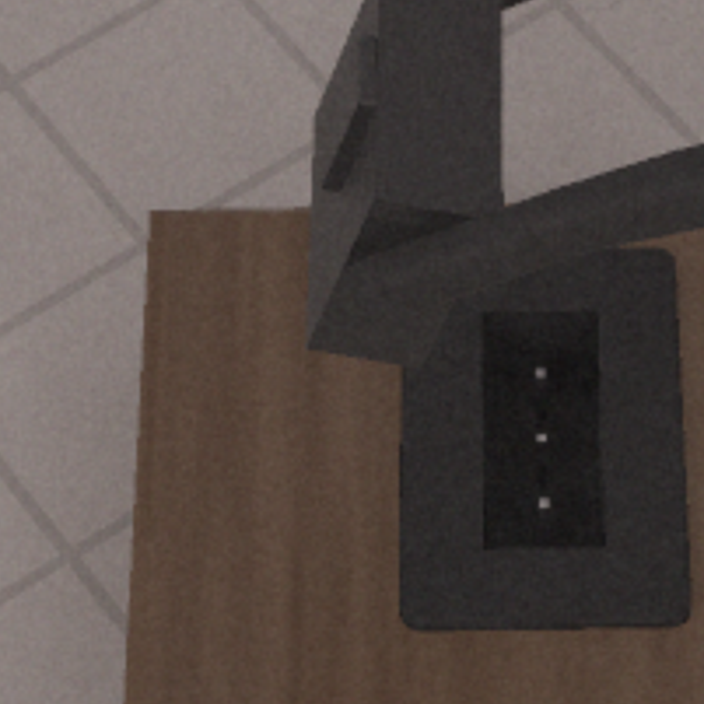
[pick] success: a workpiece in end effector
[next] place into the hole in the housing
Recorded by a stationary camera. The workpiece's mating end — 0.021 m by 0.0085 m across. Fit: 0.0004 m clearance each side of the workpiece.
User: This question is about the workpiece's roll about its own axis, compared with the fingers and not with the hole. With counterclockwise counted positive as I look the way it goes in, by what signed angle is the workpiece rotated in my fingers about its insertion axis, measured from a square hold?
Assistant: 5.5°
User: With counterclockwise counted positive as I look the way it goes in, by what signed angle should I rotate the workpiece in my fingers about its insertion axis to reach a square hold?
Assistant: -5.5°
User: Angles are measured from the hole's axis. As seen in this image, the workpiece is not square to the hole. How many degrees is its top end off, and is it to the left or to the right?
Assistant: 17.7 degrees, to the right
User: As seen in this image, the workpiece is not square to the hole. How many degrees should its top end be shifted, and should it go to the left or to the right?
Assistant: 17.7 degrees, to the left
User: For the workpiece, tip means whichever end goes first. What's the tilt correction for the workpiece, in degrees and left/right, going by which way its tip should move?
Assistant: 17.7° right
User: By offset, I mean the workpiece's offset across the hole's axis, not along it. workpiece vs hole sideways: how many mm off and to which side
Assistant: 12.6 mm, left
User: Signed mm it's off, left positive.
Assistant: 12.6 mm
